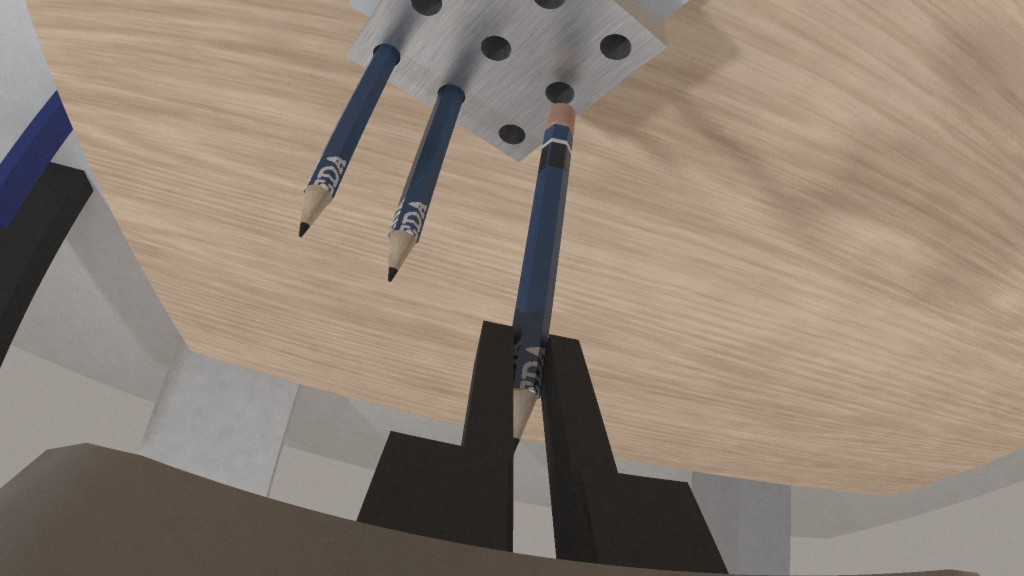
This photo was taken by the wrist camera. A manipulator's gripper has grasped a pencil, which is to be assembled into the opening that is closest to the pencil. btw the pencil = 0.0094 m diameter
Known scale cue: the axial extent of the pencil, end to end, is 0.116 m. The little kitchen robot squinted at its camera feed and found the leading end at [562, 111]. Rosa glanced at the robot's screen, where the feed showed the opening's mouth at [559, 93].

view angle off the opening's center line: 38°
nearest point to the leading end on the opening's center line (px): [557, 111]
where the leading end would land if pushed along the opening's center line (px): [564, 93]

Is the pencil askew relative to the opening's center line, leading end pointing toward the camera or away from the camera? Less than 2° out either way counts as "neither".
neither
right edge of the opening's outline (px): [574, 95]
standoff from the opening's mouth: 9.9 mm

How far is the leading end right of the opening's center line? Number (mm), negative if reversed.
1.7

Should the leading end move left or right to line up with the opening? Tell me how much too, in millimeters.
left, 1.7 mm

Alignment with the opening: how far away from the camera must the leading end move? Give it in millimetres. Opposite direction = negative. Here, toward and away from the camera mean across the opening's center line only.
0.1
